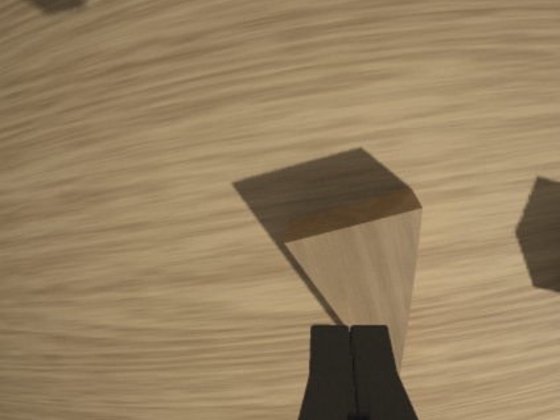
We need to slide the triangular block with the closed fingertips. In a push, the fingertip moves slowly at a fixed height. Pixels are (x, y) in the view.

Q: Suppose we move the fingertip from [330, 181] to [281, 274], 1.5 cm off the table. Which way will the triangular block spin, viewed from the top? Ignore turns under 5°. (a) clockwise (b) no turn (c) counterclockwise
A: c

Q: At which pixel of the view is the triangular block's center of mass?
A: [368, 278]
